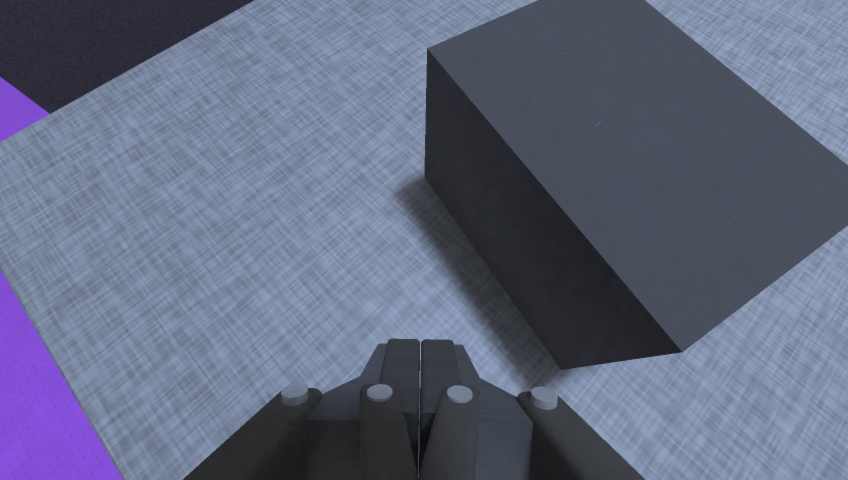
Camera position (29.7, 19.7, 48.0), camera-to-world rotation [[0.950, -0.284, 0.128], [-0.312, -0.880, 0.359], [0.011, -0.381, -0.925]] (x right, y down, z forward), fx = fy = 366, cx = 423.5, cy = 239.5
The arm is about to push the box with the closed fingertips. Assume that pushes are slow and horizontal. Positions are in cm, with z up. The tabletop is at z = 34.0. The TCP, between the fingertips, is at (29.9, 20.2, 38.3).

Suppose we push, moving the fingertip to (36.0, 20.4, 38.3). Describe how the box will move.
It slides, and turns counterclockwise by about 25° (seen from above).

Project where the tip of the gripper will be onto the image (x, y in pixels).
(629, 284)

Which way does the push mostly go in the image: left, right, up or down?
right

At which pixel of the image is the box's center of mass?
(582, 183)

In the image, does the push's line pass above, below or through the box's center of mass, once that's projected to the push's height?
Below it
